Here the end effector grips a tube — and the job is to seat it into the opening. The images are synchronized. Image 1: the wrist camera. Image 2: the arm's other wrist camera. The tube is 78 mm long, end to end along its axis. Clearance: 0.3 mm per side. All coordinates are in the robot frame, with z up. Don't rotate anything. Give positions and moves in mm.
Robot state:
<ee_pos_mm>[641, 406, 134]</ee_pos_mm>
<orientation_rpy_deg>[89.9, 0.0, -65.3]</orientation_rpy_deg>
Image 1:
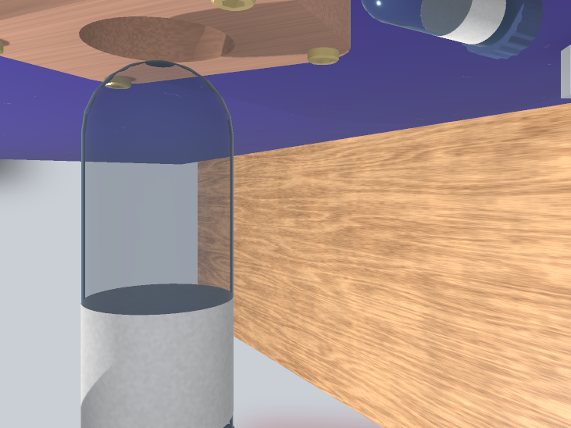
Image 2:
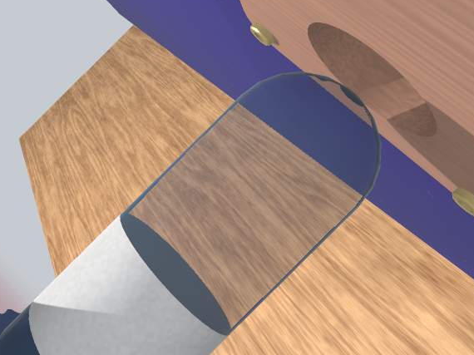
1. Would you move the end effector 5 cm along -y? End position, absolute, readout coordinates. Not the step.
[641, 356, 134]
